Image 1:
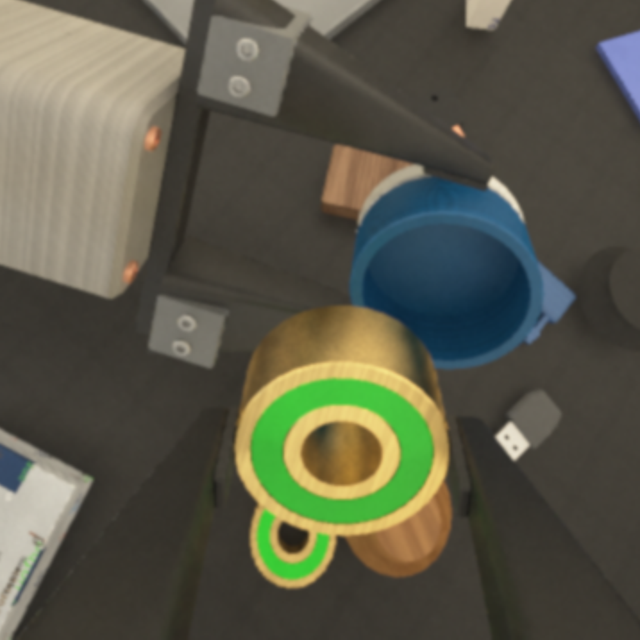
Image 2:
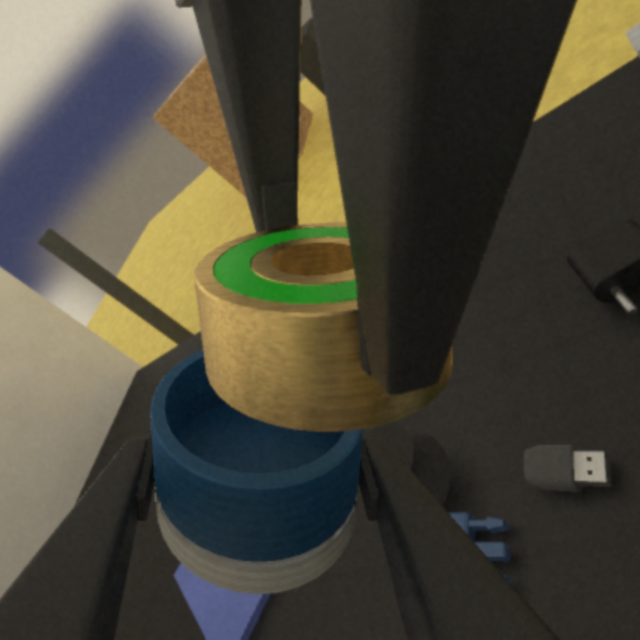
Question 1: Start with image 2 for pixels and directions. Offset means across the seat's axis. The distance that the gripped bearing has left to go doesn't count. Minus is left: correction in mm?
-11 mm
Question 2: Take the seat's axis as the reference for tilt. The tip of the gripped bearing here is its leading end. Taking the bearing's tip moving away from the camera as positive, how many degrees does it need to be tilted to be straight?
4°
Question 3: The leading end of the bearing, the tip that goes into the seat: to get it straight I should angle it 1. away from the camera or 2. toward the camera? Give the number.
1
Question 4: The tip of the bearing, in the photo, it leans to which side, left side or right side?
right
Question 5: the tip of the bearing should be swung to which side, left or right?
left
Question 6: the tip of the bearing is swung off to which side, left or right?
right
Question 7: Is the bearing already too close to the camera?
Yes
